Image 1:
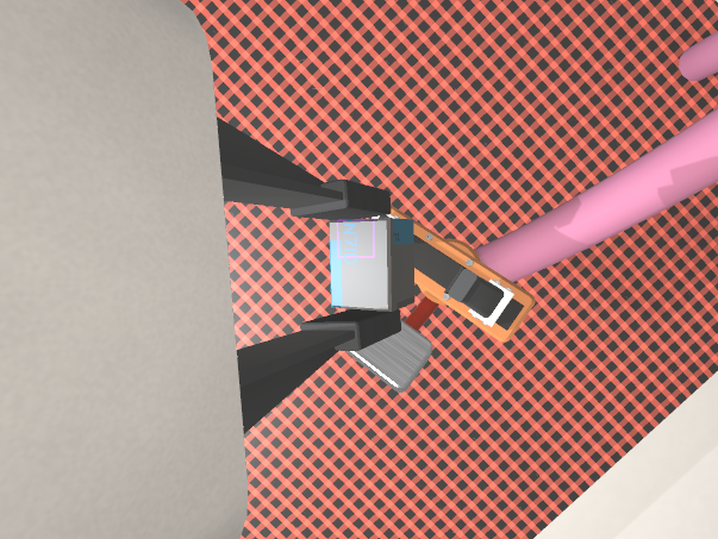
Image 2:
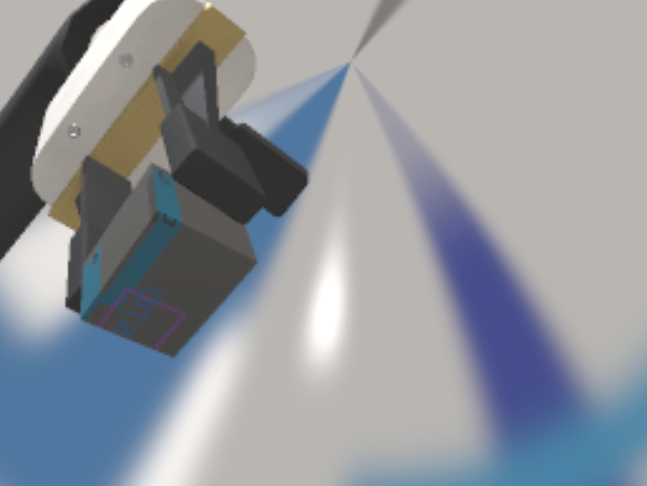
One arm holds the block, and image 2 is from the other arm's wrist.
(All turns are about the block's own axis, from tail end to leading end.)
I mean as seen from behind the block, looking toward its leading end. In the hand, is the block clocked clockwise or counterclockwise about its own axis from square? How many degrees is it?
clockwise, 5 degrees
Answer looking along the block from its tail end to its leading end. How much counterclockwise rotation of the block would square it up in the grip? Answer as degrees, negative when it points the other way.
5
